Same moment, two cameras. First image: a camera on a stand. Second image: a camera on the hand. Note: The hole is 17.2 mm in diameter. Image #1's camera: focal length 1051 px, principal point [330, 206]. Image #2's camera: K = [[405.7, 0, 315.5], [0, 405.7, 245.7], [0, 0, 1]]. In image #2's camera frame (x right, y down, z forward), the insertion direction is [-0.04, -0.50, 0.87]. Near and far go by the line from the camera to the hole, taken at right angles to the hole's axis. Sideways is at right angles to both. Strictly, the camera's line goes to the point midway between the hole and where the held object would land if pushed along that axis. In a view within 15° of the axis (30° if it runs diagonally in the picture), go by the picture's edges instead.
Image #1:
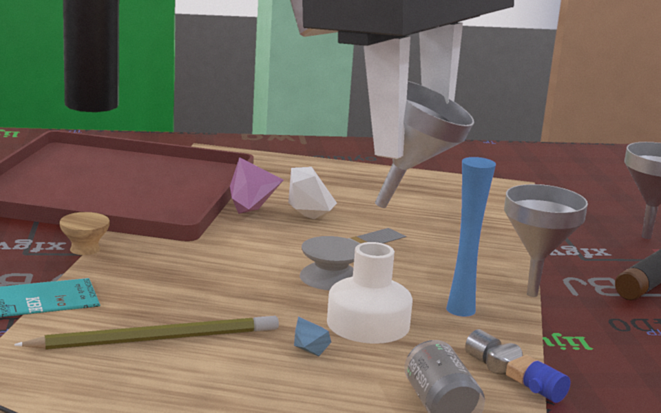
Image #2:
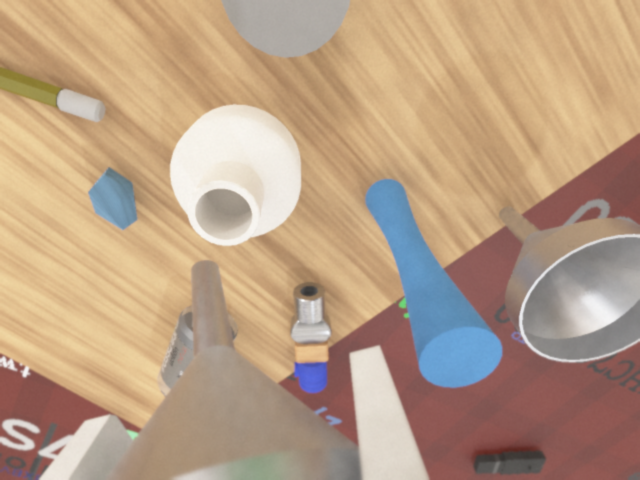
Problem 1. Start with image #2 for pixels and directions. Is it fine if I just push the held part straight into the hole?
No. Swing the held part's back end 18.6° to the left and 8.4° nearer to the camera, pivoting on its tip. Then guide it straight in.
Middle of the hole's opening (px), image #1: [374, 249]
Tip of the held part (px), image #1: [380, 204]
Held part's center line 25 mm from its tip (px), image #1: [400, 165]
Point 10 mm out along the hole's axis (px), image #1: [376, 232]
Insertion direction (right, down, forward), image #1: [-0.07, 0.93, 0.35]
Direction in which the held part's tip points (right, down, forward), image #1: [-0.40, 0.83, 0.38]
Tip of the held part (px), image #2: [205, 269]
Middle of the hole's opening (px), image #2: [223, 215]
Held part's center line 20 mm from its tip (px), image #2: [212, 337]
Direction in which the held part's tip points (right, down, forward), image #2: [-0.27, -0.69, 0.68]
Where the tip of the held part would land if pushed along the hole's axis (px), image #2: [222, 220]
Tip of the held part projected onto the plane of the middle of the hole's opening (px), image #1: [376, 250]

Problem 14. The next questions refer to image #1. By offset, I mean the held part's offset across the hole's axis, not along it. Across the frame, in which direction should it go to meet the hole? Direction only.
left

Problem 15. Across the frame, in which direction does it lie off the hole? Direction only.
right

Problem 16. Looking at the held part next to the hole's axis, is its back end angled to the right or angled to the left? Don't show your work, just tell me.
Right

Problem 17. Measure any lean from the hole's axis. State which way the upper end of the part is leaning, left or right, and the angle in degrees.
Right, 20.3 degrees
